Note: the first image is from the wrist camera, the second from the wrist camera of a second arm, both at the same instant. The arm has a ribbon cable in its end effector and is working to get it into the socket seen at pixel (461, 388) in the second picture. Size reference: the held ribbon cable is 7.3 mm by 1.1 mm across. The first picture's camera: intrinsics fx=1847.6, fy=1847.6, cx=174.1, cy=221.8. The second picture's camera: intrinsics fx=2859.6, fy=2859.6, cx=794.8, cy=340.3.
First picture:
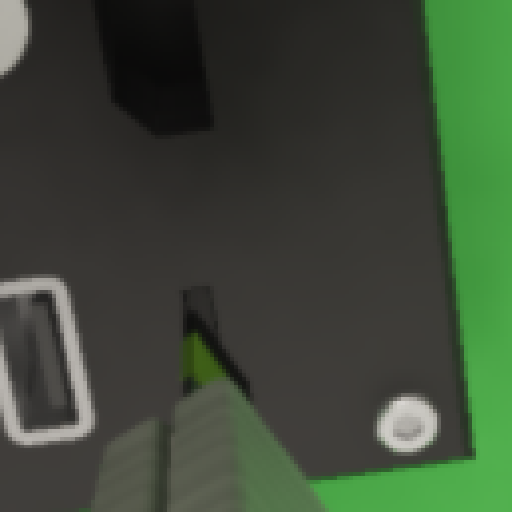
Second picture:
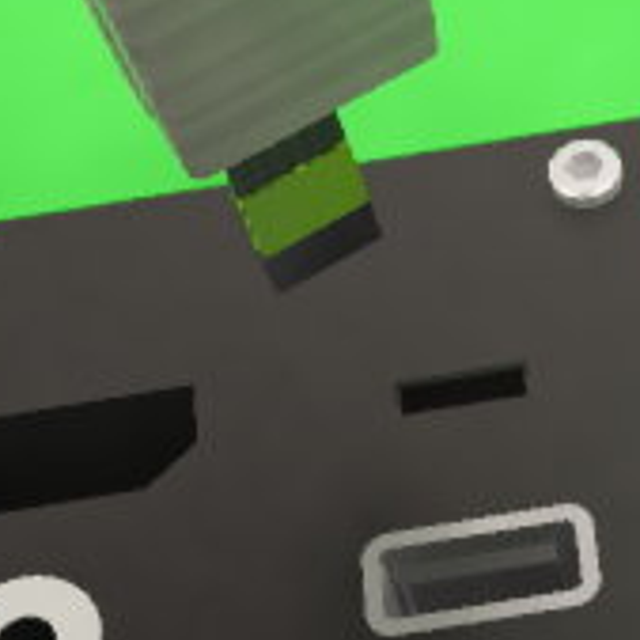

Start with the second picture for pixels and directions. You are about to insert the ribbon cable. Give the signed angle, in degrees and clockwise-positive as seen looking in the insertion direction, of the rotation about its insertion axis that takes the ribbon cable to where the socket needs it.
+24.5°
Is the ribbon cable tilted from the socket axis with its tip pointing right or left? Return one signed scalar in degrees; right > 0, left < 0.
+0.8
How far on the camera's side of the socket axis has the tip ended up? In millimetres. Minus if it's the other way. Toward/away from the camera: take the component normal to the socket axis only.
-2.9
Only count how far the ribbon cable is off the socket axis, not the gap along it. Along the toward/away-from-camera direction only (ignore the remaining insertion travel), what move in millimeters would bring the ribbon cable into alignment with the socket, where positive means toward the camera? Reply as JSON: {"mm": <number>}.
{"mm": 2.9}
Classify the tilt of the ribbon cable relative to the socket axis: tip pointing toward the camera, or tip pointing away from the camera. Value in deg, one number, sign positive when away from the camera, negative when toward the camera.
+0.5
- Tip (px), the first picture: (216, 350)
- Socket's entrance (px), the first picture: (202, 337)
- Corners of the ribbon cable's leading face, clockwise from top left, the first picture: (182, 316), (195, 308), (250, 384), (237, 391)
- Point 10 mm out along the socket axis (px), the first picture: (204, 397)
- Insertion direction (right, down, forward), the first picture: [0.00, -0.40, 0.92]
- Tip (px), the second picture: (327, 259)
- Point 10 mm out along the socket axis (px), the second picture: (435, 305)
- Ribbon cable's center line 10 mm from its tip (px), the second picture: (290, 166)
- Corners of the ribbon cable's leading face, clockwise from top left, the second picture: (271, 283), (374, 225), (382, 236), (279, 295)
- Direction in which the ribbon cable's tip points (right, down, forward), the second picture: [0.08, 0.53, 0.85]
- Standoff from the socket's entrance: 14.2 mm
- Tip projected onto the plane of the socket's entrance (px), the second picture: (370, 380)
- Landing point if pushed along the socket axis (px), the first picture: (213, 268)
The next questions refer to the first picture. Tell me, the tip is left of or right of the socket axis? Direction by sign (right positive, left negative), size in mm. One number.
+1.0
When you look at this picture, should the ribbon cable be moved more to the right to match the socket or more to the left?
left
